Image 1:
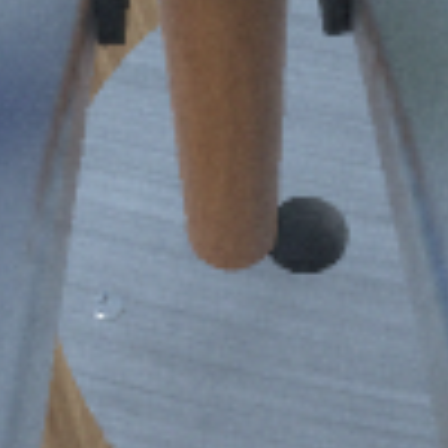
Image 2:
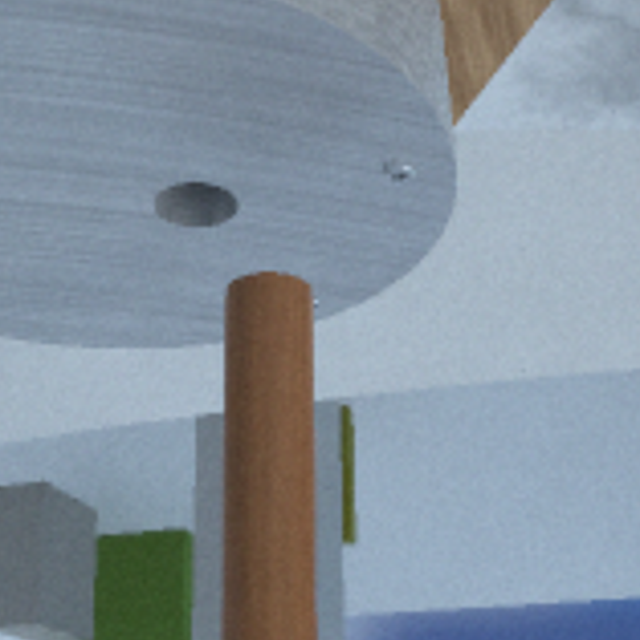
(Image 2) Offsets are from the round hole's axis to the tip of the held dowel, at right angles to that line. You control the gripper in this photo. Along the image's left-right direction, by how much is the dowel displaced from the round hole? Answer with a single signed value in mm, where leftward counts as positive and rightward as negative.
-10 mm
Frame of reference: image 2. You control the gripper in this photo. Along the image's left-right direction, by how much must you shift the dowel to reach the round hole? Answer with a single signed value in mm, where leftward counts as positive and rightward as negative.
+10 mm
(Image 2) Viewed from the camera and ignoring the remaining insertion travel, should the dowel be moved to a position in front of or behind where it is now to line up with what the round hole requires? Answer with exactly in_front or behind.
behind
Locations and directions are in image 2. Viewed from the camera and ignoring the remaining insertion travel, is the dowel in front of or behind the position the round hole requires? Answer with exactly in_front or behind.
in_front
